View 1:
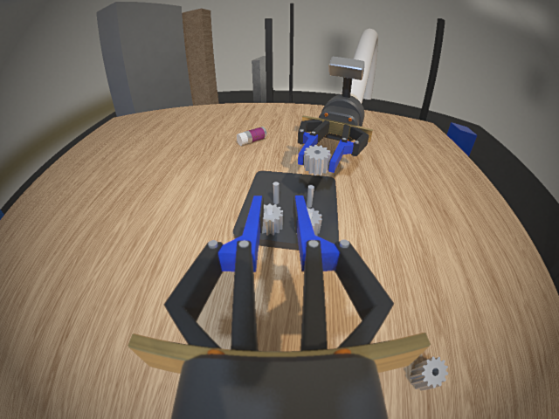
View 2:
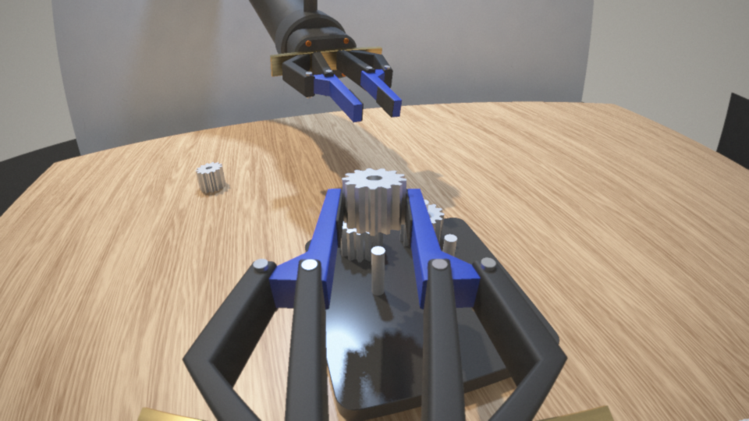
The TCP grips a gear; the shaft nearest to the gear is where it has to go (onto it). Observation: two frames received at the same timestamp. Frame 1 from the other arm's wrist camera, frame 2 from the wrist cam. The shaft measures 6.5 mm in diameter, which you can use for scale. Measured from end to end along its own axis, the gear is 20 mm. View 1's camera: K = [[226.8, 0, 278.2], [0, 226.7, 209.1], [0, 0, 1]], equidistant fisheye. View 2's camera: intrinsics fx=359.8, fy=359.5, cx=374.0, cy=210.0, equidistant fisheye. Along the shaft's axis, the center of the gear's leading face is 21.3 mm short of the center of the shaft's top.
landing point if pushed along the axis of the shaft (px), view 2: [374, 259]
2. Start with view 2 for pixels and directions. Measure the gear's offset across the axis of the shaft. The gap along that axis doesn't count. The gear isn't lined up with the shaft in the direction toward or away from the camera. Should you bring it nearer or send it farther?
Farther
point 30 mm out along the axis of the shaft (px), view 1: [313, 163]
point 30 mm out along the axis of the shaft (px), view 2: [378, 195]
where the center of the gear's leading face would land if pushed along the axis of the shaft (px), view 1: [314, 183]
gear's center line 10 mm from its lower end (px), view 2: [374, 199]
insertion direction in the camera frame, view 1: [0.00, 0.74, 0.68]
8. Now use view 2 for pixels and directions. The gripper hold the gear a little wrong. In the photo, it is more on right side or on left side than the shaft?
Left side
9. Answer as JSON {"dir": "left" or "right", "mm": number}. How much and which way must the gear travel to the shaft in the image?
{"dir": "right", "mm": 2}
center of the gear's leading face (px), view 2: [374, 221]
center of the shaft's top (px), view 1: [311, 187]
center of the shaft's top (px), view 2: [378, 250]
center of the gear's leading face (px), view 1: [316, 167]
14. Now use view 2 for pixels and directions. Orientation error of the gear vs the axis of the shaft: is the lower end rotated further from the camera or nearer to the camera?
nearer
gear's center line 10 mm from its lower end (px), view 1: [316, 159]
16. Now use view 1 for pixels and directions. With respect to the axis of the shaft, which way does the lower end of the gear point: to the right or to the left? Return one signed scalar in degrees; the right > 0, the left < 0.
+2
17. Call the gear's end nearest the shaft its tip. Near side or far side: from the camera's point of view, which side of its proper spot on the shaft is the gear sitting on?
Far side
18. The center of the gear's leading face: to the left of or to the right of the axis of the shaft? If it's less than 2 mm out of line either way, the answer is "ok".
right
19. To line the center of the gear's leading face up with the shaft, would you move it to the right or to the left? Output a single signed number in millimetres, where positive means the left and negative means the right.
+3
